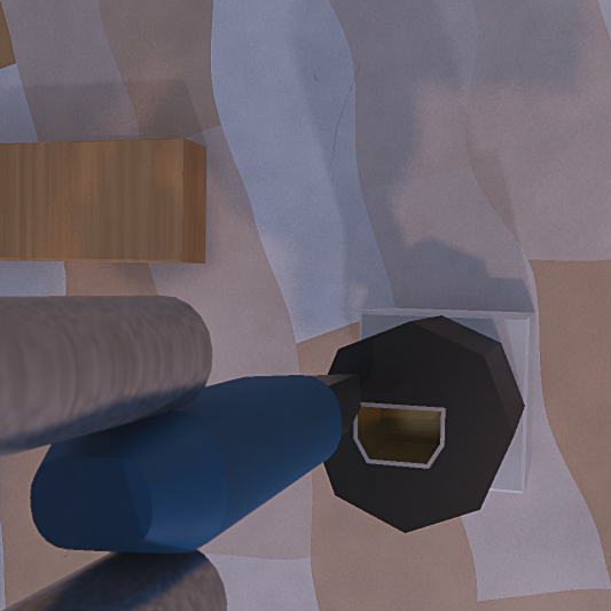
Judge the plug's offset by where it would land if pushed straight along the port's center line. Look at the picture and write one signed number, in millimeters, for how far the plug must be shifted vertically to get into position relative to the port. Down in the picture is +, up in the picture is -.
+9.6 mm
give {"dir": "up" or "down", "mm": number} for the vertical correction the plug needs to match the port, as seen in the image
{"dir": "down", "mm": 9.6}
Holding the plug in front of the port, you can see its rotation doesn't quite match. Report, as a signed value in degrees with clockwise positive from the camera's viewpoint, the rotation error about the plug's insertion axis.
-5 degrees
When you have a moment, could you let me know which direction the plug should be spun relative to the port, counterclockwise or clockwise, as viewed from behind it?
Clockwise
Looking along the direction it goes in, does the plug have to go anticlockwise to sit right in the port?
No
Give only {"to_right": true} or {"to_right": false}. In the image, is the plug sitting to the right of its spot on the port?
{"to_right": false}
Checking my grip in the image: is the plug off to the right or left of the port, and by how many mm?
Left, 12.2 mm
